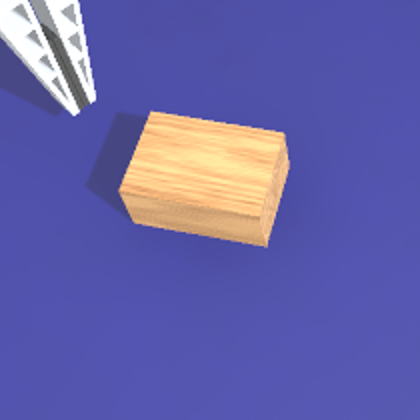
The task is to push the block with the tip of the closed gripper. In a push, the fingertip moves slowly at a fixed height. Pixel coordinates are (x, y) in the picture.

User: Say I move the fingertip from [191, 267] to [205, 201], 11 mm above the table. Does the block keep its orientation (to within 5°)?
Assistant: Yes.
